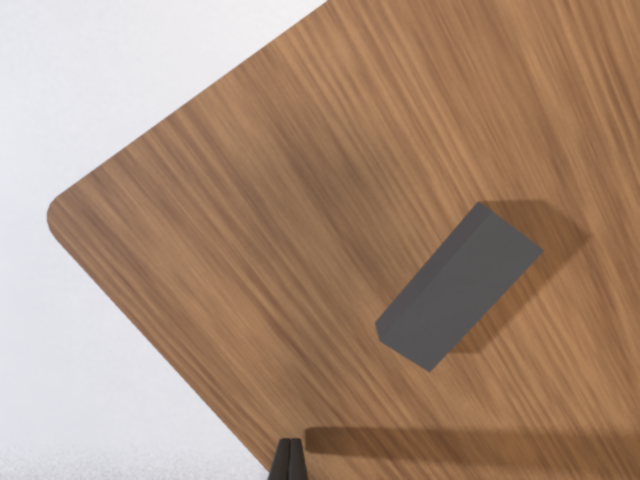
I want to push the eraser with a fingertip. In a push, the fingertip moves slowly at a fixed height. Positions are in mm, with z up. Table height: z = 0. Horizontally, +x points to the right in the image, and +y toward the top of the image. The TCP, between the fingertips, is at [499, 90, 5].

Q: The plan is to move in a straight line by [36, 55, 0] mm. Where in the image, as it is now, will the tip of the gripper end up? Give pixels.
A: [405, 307]

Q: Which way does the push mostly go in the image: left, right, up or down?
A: up

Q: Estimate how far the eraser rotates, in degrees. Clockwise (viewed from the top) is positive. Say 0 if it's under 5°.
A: 13

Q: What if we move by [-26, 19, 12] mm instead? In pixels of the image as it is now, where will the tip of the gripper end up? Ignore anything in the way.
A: [204, 432]

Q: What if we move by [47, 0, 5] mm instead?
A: [427, 458]
